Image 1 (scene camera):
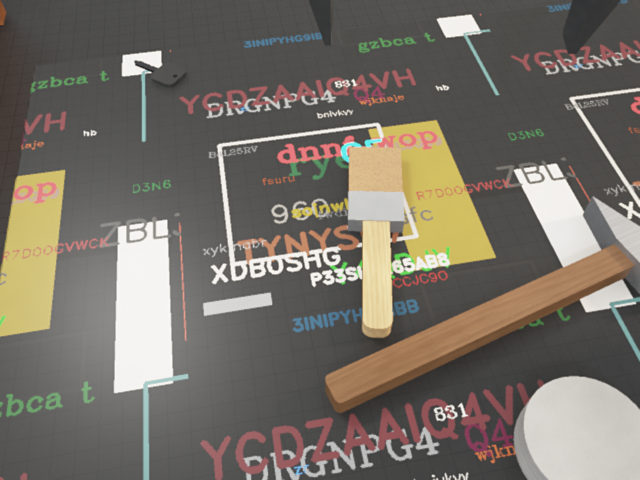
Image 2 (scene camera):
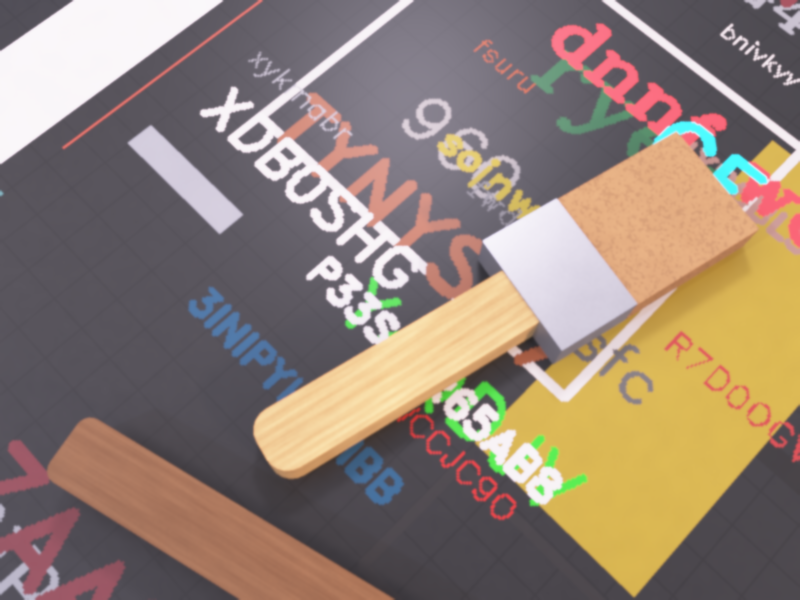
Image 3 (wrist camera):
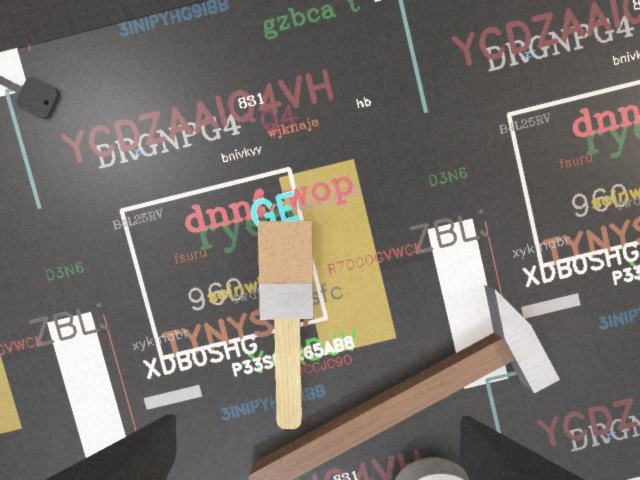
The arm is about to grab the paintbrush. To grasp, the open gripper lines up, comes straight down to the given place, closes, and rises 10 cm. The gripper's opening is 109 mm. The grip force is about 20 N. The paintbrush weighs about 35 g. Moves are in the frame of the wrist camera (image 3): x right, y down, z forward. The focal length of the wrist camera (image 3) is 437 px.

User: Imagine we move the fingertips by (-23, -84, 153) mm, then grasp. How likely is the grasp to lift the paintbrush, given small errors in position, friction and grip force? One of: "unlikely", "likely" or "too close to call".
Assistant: likely
